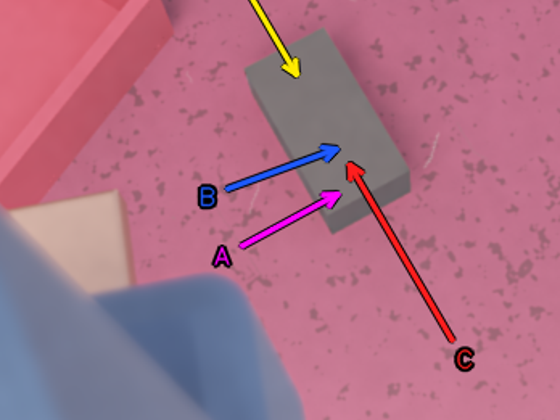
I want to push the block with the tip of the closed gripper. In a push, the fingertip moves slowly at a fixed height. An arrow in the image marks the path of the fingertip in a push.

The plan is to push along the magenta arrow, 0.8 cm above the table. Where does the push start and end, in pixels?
From (242, 246) to (337, 194)

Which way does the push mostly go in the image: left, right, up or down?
right

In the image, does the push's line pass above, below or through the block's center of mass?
Below it

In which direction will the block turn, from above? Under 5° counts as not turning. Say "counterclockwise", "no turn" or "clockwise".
counterclockwise
